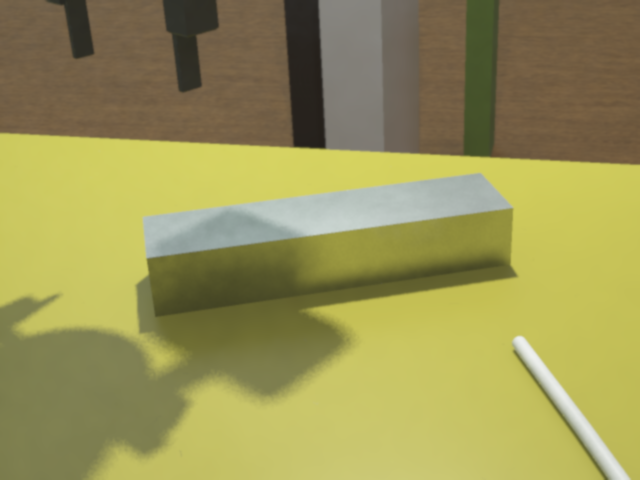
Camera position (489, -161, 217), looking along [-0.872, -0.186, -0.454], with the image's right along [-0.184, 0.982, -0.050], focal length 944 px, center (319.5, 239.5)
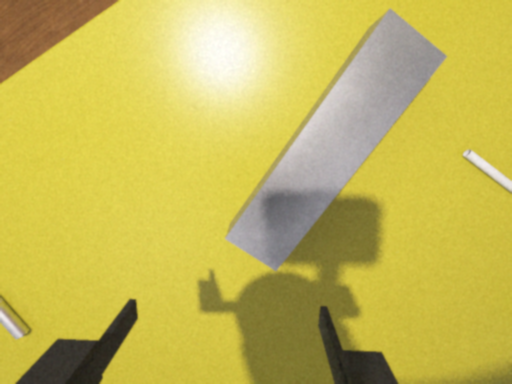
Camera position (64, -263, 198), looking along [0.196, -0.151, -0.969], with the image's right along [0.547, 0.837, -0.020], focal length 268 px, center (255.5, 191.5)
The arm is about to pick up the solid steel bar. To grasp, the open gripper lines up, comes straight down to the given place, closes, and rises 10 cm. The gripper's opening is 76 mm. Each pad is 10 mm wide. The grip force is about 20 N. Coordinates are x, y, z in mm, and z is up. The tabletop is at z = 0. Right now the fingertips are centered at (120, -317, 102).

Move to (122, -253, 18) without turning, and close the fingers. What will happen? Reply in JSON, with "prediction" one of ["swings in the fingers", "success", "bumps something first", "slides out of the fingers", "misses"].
{"prediction": "bumps something first"}
